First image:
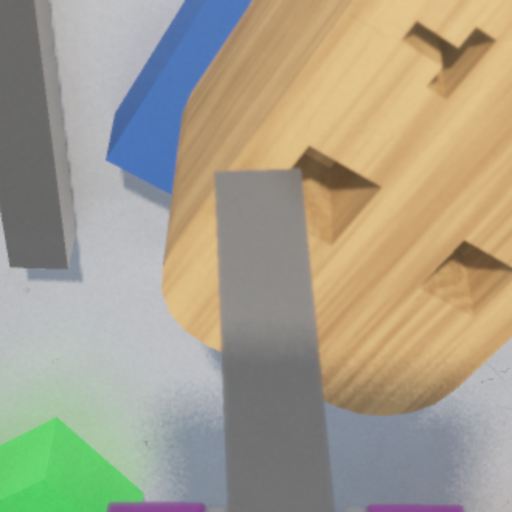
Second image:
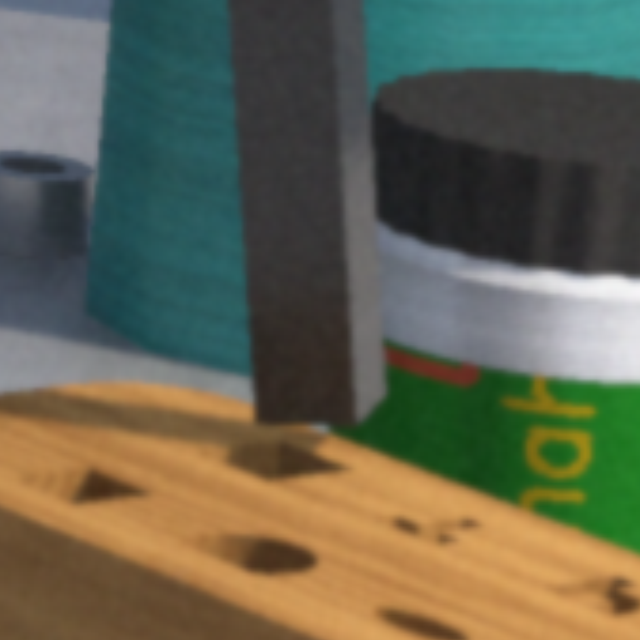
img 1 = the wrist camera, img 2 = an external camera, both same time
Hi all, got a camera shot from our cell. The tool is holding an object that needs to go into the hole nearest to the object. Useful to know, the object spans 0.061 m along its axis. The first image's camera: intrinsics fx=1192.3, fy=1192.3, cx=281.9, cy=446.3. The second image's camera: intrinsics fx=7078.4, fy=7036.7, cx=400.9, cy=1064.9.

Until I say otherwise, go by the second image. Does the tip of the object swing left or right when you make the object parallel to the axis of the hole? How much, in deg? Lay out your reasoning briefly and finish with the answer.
Tip at [320, 411]
30 mm back along its center line: [302, 108]
If it were straight, that would be at [351, 107]
The difference has a component of 48.5 px left
At about 10.55 px/mm, that's 48.5 / 10.55 = 4.6 mm
Its rear end leans asin(4.6 / 30) = 9° that way, so its tip points right
Answer: Left, 9°
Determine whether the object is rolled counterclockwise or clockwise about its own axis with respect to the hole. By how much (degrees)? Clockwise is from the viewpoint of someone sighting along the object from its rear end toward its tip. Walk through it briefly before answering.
Across its tip, its midline runs from [269, 409] to [371, 412]
Matched to the hole, that would run from [286, 401] to [355, 420]
So it's rolled about 33° counterclockwise
Answer: Counterclockwise, 33°
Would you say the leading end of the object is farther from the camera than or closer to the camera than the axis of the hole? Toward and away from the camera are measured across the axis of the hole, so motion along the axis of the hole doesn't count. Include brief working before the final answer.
The second image: tip at [320, 411], hole at [274, 460]
The first image: tip at [257, 200], hole at [320, 197]
Let g be the gap along the axis, d the offset away from the second image's camera, and s the offset to the right in the second image
s ≈ 4.0 mm
In the second image it looks 5.2 mm out along the axis: 0.97 g + 0.26 d = 5.2
In the first image it looks -7.6 mm across the axis (right is positive): -0.98 d - 0.22 s = -7.6
Solving: g = 3.5 mm, d = 6.9 mm
Answer: Farther
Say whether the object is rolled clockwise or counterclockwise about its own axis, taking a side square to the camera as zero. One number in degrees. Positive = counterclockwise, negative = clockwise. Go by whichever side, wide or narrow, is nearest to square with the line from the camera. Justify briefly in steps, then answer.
Across its tip, its midline runs from [269, 409] to [371, 412]
Square to the camera, that would run from [267, 414] to [373, 407]
So it's rolled about 17° clockwise
Answer: -17
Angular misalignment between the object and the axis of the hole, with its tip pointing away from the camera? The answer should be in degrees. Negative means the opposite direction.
2
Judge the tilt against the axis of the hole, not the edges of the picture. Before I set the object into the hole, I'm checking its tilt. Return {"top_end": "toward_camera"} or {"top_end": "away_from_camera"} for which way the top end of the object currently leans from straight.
{"top_end": "toward_camera"}
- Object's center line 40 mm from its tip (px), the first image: [276, 475]
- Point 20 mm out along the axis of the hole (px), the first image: [322, 302]
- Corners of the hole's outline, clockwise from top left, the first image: [308, 145], [382, 187], [331, 246], [260, 207]
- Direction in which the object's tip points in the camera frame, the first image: [-0.06, -0.82, 0.56]
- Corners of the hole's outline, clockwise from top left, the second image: [193, 451], [280, 440], [354, 469], [268, 481]
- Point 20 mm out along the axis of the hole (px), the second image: [294, 257]
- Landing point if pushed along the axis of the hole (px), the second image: [317, 446]
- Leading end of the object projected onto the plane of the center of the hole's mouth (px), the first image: [258, 183]
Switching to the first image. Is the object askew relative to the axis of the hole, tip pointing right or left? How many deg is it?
Left, 4°
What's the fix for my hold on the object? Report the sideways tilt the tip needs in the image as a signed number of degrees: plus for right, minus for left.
4°
